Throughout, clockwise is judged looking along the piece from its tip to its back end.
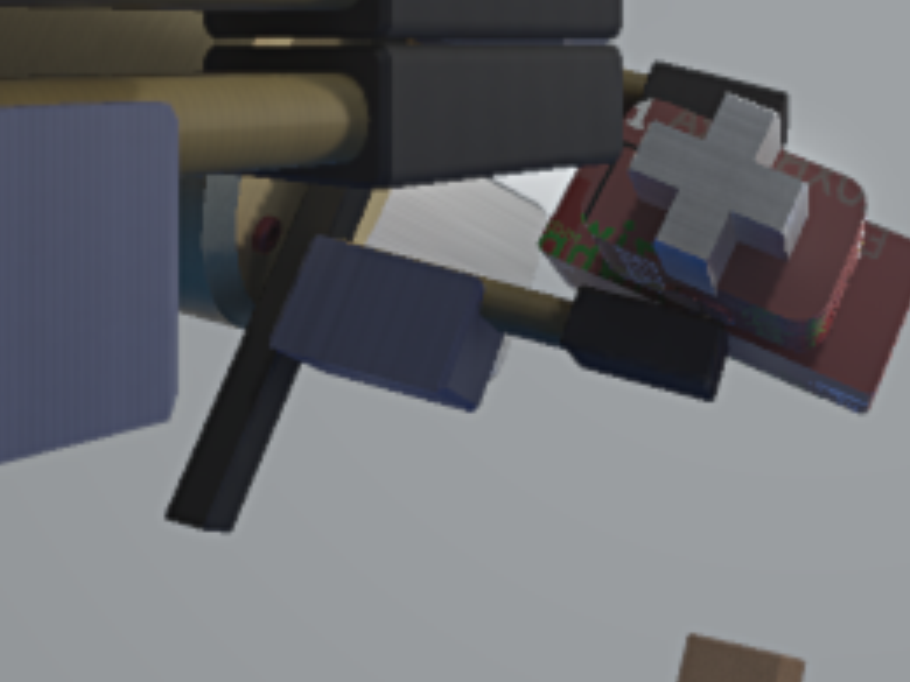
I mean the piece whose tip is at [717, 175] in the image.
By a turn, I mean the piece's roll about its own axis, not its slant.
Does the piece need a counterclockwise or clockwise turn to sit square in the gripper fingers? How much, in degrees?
9° counterclockwise
